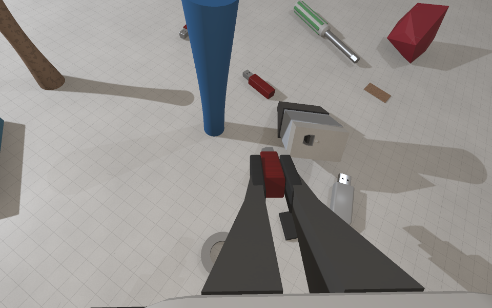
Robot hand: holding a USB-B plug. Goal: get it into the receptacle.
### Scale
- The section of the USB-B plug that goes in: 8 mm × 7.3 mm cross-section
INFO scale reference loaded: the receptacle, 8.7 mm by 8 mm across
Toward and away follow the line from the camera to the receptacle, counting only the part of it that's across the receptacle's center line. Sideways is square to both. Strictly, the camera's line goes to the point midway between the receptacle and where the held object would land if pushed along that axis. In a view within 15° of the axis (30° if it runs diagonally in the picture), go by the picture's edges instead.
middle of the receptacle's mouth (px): [308, 140]
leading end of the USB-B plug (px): [266, 152]
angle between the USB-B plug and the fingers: 2°
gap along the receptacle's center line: 40 mm
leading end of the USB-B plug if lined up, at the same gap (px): [323, 161]
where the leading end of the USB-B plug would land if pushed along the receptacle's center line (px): [262, 132]

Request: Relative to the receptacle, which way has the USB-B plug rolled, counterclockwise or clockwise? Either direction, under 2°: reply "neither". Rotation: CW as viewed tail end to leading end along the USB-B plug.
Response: counterclockwise

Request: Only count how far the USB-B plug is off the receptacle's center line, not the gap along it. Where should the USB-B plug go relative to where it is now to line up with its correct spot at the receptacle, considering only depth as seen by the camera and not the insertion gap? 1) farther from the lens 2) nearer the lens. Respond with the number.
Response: 1
